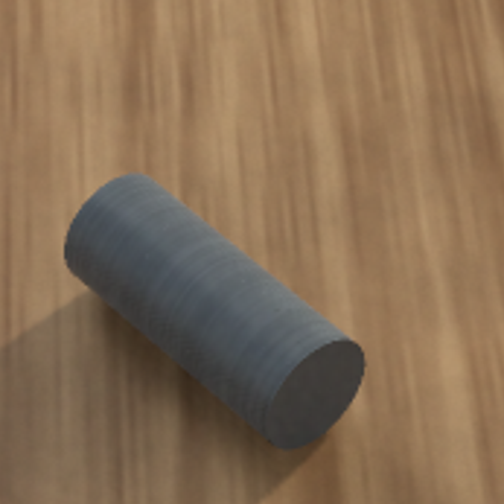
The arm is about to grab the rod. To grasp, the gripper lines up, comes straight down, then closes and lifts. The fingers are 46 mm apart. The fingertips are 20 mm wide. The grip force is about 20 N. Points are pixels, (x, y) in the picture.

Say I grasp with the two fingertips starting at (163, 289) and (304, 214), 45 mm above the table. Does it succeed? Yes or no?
No
